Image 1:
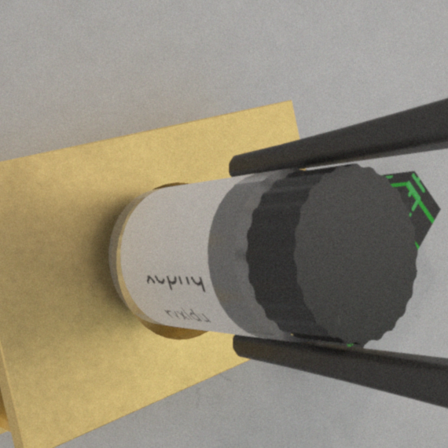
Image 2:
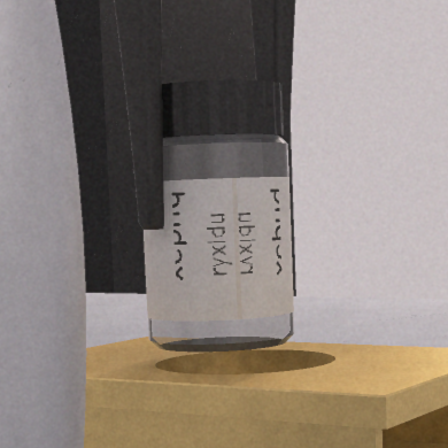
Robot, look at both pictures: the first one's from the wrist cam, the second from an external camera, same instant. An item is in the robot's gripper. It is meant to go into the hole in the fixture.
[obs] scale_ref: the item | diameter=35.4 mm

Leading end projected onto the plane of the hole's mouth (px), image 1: x=154, y=256
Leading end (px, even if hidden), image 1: x=162, y=256
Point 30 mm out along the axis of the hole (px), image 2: x=240, y=234
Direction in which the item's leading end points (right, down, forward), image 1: [-0.47, 0.05, 0.88]
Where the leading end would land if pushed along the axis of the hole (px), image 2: x=222, y=357
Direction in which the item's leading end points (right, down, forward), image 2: [0.04, 0.99, 0.12]
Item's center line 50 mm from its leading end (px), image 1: x=311, y=254
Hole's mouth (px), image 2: x=245, y=361

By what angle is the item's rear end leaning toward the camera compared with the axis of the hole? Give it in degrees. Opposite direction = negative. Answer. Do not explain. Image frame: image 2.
0
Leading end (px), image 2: x=222, y=343

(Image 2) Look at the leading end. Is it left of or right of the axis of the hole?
Left

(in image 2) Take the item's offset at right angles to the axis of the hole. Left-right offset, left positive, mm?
5.4 mm
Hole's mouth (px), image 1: x=182, y=260
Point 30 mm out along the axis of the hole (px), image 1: x=262, y=260

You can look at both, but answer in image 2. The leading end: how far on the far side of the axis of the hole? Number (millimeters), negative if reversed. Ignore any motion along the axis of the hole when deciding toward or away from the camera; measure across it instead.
+7.8

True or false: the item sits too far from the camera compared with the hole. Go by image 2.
True

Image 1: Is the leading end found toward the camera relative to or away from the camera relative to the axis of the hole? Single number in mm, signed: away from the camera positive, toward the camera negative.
-9.4

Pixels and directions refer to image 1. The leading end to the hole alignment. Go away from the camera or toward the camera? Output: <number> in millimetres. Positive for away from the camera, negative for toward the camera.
+9.4

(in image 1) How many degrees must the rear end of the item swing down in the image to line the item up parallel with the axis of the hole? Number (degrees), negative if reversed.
0

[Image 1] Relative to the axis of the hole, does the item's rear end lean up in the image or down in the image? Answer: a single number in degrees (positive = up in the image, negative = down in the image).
0
